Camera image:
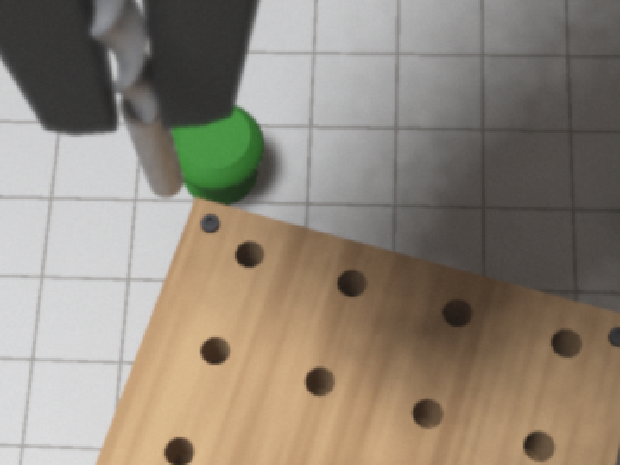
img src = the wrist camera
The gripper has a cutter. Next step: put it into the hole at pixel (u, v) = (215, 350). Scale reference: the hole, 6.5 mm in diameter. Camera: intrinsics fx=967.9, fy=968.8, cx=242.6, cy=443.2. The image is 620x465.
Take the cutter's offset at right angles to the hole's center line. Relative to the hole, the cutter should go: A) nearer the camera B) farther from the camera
B
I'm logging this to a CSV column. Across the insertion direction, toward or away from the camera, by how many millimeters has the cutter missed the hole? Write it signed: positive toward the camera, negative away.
8.4
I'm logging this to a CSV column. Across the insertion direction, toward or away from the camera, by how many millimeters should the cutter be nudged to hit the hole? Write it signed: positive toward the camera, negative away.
-8.4
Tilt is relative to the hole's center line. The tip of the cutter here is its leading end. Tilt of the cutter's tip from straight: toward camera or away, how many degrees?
Away, 13°
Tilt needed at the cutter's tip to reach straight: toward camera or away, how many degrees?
Toward, 13°
